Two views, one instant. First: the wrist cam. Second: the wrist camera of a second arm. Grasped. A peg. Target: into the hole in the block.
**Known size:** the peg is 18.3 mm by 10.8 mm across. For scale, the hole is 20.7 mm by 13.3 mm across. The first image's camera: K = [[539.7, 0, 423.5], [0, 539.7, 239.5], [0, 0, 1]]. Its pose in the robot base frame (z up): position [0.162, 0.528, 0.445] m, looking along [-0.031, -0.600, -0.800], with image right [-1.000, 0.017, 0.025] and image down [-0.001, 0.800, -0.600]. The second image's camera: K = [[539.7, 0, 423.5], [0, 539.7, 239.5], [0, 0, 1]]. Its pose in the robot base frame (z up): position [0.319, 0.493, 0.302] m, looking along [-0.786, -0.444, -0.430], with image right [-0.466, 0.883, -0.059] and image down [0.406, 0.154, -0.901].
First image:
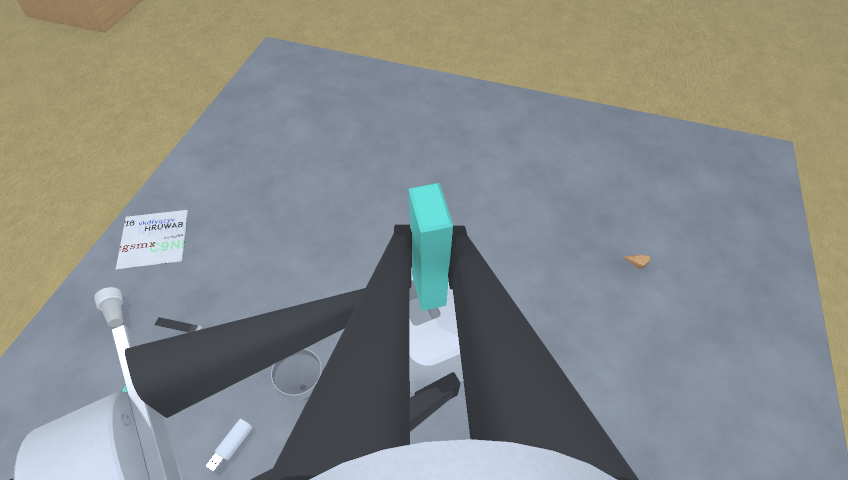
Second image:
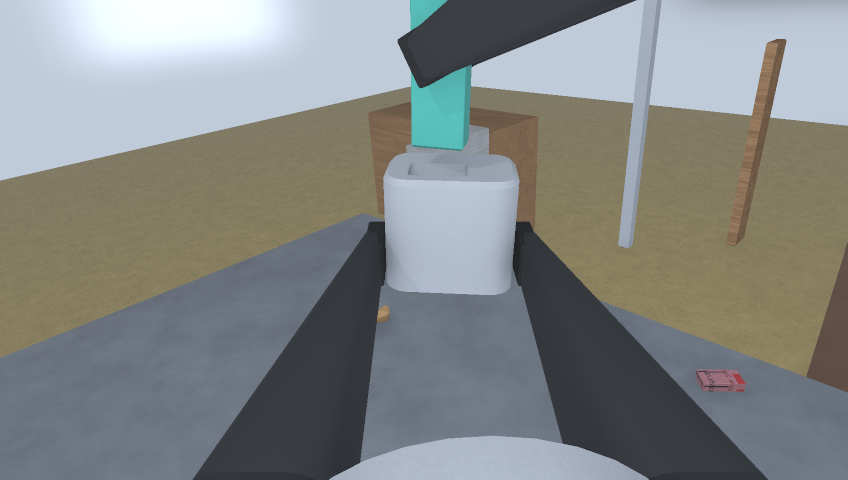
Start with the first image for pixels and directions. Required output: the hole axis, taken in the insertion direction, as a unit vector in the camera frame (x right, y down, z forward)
[-0.04, 0.55, 0.83]
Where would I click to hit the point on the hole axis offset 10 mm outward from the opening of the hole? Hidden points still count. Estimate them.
(418, 290)
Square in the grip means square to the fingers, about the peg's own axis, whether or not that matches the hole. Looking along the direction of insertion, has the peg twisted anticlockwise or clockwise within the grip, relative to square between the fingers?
anticlockwise
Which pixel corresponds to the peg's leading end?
(428, 290)
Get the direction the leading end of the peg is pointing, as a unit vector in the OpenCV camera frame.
[0.00, 0.53, 0.85]
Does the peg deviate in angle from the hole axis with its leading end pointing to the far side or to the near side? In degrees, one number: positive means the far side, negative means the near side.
1
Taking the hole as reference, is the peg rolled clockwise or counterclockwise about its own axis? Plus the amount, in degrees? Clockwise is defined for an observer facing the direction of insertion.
11 deg clockwise
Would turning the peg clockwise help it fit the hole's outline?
No.
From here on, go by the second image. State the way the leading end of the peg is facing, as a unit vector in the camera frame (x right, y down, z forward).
[0.00, 0.87, 0.49]
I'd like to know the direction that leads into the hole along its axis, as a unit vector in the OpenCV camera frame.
[0.00, 0.90, 0.45]
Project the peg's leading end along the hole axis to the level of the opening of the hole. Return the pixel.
(440, 165)
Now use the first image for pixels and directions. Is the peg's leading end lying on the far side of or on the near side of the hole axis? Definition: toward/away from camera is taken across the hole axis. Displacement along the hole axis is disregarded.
Far side
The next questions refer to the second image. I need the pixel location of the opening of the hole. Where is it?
(438, 169)
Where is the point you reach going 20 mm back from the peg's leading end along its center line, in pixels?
(441, 87)
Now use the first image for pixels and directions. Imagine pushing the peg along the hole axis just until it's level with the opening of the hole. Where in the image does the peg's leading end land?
(428, 298)
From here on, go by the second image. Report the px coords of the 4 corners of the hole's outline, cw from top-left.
(410, 162), (467, 164), (467, 176), (406, 175)
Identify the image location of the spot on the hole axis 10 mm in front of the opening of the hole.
(438, 141)
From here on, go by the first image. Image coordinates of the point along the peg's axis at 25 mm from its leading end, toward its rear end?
(429, 260)
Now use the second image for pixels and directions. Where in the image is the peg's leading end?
(440, 145)
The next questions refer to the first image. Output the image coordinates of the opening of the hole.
(418, 301)
